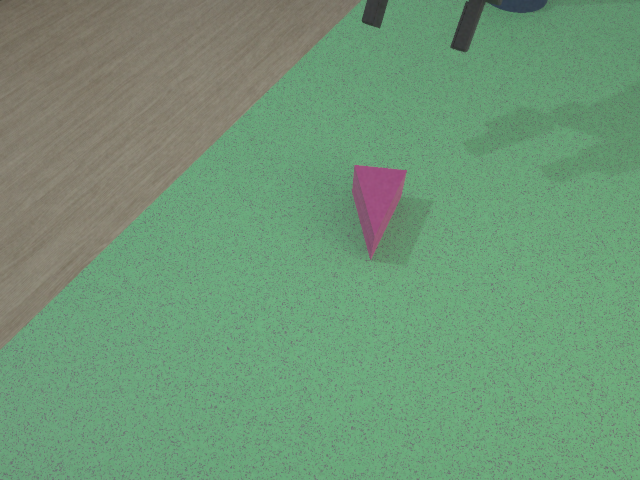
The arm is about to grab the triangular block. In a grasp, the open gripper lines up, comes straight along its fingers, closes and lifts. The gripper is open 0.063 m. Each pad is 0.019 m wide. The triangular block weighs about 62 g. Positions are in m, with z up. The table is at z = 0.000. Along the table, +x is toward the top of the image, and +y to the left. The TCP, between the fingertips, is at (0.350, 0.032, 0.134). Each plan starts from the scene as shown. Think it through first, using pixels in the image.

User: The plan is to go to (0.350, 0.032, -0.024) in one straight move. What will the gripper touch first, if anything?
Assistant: Path of the gripper's tip: (413, 37) to (389, 171)
Height above the table: 0.134 m to -0.024 m
After 0.130 m, a finger hits the table at (365, 141).
Answer: The table

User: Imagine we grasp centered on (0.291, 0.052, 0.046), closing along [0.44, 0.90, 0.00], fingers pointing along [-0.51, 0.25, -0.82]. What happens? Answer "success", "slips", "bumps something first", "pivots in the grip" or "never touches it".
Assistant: Open fingertips: (349, 154) and (415, 178)
Their height above the table: 0.046 m
Way in: clear.
Between the pads: nothing. They close 0.004 m short of it.
Answer: never touches it
